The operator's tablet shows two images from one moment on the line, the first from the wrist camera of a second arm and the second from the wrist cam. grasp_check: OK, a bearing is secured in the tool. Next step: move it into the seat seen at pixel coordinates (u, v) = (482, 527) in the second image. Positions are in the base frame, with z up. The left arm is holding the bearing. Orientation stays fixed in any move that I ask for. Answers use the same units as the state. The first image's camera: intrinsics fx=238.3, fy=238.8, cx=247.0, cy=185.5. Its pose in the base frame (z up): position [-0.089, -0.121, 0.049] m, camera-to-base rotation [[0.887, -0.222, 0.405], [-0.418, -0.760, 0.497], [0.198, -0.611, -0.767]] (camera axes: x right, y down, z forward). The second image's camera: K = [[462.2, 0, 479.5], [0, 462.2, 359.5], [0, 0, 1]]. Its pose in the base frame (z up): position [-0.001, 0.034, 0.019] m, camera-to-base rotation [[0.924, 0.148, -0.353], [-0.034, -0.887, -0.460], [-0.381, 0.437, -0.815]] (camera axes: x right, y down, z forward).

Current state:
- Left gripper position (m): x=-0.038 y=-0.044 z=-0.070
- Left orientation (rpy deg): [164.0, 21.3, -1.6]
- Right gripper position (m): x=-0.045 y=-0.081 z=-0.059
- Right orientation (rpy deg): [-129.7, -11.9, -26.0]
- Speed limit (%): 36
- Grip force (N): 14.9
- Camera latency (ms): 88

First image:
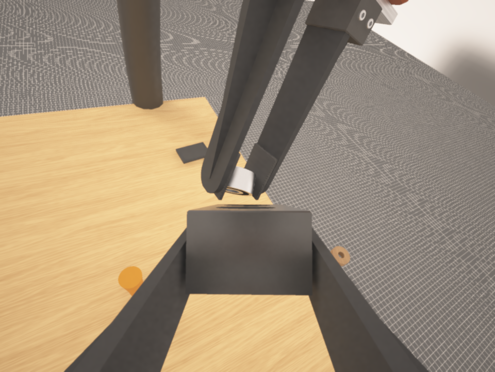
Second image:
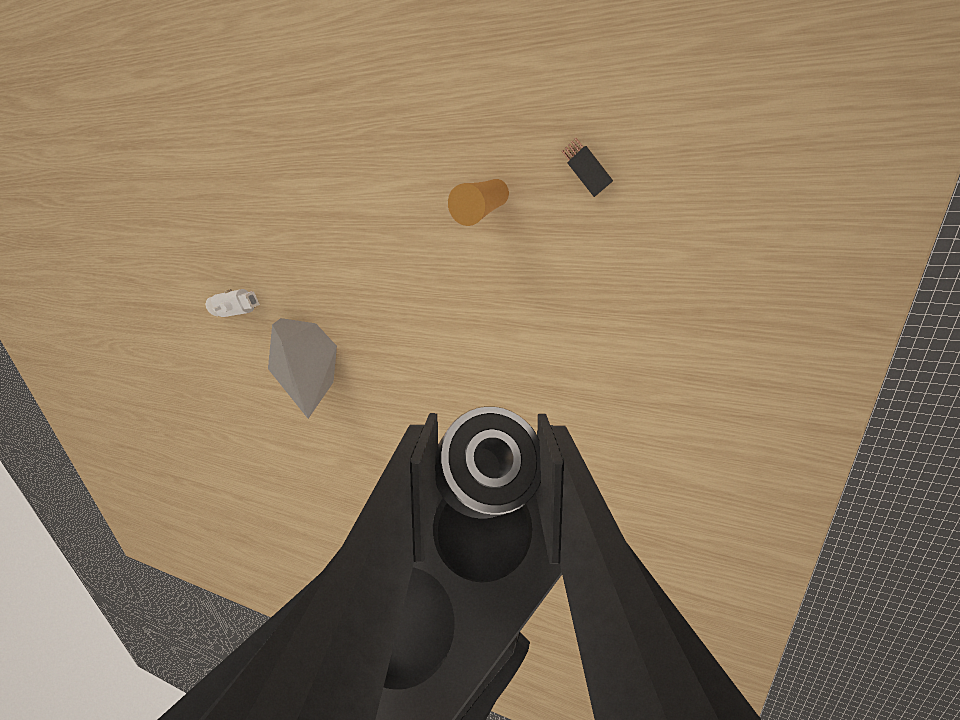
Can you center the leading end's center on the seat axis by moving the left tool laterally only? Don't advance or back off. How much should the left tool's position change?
x=0.004 y=-0.009 z=0.010
